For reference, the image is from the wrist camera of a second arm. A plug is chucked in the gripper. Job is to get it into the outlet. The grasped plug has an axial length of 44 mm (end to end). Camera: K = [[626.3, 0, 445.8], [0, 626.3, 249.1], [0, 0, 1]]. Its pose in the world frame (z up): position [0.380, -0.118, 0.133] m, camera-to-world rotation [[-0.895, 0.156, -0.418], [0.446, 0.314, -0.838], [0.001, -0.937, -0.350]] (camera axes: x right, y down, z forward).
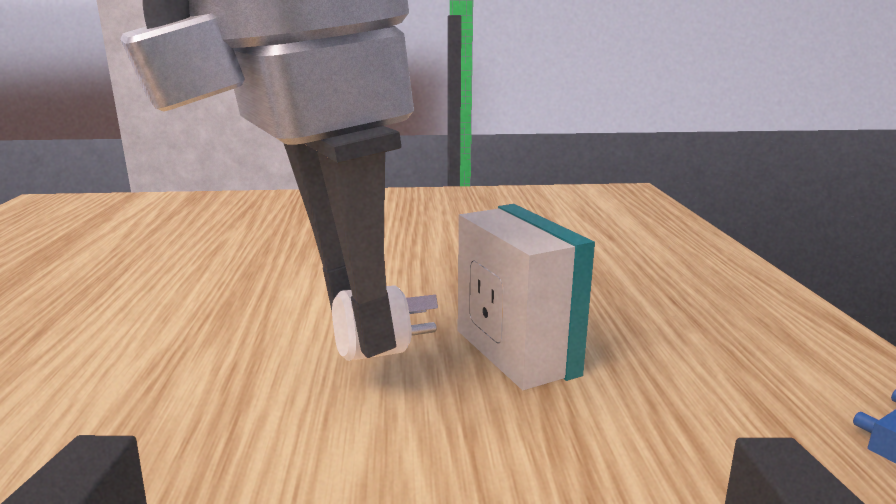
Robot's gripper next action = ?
Swing the plug's rear end 5 degrees down in the image and 3 degrees away from the camera, pivoting on its tip. Turn it 31 degrees clockwise, as seen from its rear end. Shift the plug 0.1 cm up in the image and 0.5 cm toward the camera. Then push it straight in.

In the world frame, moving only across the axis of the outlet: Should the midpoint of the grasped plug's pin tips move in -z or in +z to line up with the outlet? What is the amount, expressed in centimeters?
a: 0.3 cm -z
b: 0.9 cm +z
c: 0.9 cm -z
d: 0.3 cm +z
d

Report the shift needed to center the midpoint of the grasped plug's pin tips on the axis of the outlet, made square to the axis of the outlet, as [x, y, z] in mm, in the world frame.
[0.0, 3.6, 2.8]
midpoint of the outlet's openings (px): [485, 301]
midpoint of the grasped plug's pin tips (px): [432, 314]
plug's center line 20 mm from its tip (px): [392, 319]
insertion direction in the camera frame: [0.90, -0.16, 0.42]
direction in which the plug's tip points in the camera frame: [0.88, -0.07, 0.46]
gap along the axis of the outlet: 2.6 cm
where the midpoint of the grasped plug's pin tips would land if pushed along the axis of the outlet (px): [481, 303]
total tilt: 6 degrees
